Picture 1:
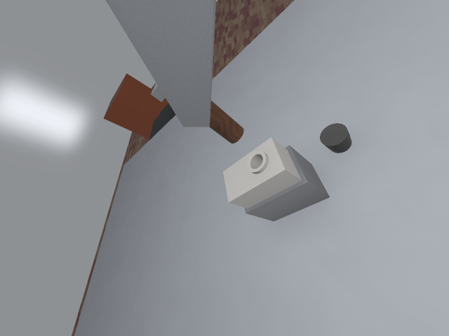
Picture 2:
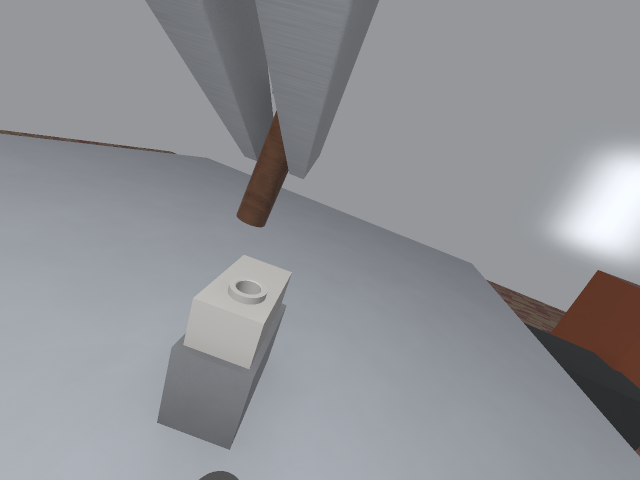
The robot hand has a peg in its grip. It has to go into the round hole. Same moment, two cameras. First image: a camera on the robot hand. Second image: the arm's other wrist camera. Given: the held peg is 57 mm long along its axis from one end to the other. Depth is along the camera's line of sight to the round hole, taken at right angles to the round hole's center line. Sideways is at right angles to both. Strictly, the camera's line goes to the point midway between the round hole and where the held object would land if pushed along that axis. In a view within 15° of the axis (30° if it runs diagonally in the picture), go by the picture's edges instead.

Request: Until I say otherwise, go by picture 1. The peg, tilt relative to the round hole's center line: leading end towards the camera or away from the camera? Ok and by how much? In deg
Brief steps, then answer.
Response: If it were straight, the peg would be seen about 53° from end-on
It's seen about 59° from end-on
Its tail end leans 59 - 53 = 6° away from the camera, so its leading end points towards the camera
=> Towards, 6°

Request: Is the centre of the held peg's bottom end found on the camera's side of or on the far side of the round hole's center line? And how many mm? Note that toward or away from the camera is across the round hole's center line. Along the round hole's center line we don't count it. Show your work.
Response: Picture 1: leading end at x=236, y=135, round hole at x=255, y=161
Picture 2: leading end at x=251, y=219, round hole at x=249, y=286
Let g be the gap along the axis, d the offset away from picture 1's camera, and s the offset downward in picture 1
s ≈ -8.8 mm
In picture 1 it looks 20.6 mm out along the axis: 0.69 g + 0.72 d + 0.03 s = 20.6
In picture 2 it looks -7.3 mm across the axis (right is positive): 0.96 d - 0.28 s = -7.3
Solving: g = 40.9 mm, d = -10.2 mm
=> Camera's side, 10.2 mm

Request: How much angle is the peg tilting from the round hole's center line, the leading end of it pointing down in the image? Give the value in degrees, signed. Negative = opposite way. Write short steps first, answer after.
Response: Leading end at x=236, y=135
20 mm back along its center line: x=214, y=117
If it were straight, that would be at x=214, y=120
The difference has a component of 2.5 px up in the image
At about 1.63 px/mm, that's 2.5 / 1.63 = 1.5 mm
Its tail end leans asin(1.5 / 20) = 4° that way, so its leading end points down in the image
=> 4

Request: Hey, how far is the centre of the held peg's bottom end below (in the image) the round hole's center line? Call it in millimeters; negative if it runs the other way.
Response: -8.8
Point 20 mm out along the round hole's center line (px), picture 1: x=241, y=152
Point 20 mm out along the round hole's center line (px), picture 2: x=258, y=254
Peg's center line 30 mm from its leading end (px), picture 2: x=276, y=157
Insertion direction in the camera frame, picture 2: [-0.32, 0.90, 0.30]
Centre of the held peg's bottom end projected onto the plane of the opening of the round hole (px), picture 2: x=231, y=295
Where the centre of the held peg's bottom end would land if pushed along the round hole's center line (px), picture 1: x=269, y=157
